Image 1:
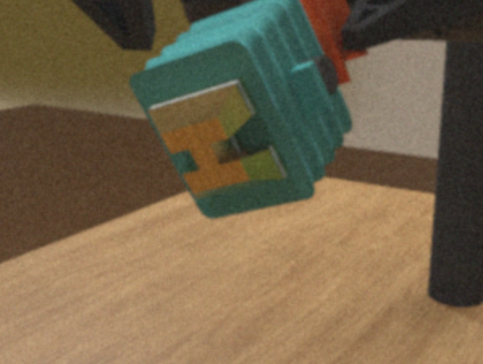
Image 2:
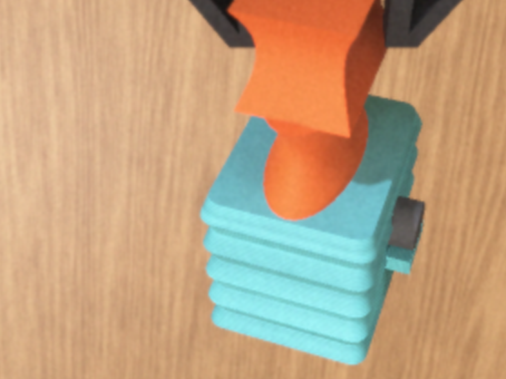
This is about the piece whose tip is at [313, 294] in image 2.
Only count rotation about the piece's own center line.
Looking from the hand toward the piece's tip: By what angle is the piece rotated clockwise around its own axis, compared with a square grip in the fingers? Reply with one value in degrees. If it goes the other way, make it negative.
19
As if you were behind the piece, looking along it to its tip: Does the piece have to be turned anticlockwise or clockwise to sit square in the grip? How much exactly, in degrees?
19 degrees anticlockwise
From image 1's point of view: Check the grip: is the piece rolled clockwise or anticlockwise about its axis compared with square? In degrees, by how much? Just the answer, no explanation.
19 degrees anticlockwise
